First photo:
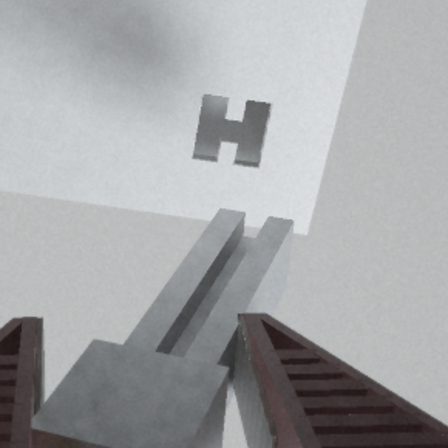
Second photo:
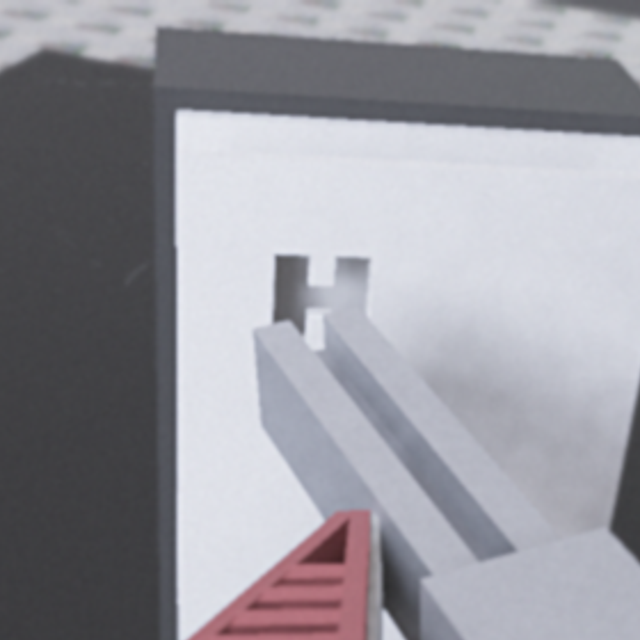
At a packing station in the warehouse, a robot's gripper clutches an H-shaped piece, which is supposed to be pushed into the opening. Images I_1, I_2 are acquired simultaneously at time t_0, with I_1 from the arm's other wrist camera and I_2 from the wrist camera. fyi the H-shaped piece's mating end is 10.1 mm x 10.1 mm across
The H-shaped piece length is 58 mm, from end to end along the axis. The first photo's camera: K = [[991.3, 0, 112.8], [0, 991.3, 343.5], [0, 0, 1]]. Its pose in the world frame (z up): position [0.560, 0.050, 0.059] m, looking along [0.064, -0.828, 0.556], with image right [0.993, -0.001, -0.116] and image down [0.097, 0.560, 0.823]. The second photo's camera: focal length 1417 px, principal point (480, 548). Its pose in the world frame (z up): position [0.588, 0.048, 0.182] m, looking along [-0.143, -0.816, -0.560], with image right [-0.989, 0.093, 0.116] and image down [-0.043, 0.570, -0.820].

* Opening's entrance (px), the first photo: (231, 131)
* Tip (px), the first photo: (253, 248)
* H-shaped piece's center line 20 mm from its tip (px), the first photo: (213, 316)
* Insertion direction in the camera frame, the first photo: [0.08, -0.55, 0.83]
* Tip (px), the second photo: (308, 366)
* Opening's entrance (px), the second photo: (321, 301)
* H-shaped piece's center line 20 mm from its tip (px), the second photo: (395, 479)
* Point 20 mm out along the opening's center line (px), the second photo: (338, 389)
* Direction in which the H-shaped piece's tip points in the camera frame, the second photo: [-0.44, -0.55, 0.71]
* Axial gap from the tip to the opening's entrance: 26.5 mm
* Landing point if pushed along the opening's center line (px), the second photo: (289, 250)
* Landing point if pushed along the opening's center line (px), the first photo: (248, 169)

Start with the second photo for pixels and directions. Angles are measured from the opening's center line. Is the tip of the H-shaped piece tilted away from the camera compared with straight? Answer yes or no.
no

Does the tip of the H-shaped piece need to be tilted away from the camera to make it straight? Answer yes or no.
yes

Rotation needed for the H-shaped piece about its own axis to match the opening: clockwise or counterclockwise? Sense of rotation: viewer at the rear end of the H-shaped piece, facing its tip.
Clockwise

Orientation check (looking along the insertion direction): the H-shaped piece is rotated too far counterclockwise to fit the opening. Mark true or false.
True

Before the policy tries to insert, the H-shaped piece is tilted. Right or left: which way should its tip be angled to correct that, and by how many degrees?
Right, 16 degrees

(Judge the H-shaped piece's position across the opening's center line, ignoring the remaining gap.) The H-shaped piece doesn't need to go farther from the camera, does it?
Yes, it does.

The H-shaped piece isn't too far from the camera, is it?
No, it isn't.

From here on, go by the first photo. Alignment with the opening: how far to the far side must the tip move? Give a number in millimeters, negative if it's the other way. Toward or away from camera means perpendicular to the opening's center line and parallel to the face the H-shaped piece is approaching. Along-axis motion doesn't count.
-6.5

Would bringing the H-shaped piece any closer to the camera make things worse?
No

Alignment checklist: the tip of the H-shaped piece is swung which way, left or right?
right
